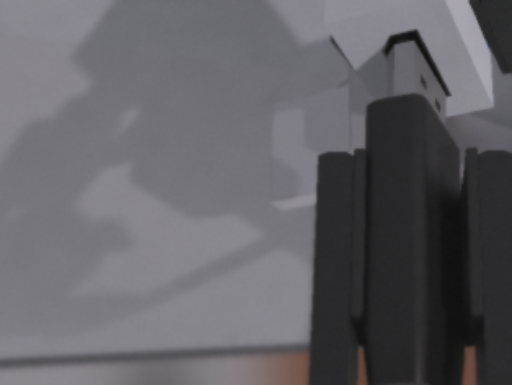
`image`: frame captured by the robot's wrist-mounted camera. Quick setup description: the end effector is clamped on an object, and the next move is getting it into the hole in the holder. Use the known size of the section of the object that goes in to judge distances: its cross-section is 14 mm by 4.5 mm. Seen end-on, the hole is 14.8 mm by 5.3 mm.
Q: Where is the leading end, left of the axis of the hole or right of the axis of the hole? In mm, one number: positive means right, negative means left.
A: 0.0

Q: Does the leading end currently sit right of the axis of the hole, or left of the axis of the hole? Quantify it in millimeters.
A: 0.0 mm

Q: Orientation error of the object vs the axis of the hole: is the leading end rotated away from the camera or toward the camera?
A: toward

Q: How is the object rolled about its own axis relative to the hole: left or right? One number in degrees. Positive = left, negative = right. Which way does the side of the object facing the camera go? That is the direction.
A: 0

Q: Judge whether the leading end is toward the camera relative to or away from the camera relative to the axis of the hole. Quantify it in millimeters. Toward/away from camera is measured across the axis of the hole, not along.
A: toward, 0.4 mm

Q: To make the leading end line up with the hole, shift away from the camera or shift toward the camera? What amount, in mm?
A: away, 0.4 mm

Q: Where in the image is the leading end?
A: (415, 70)

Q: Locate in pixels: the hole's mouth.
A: (414, 68)

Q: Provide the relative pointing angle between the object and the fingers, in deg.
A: 0°

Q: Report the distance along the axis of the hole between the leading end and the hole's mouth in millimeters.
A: 0.6 mm

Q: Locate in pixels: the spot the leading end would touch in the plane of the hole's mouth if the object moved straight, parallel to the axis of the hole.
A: (415, 67)

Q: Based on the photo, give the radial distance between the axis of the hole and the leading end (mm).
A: 0.4 mm
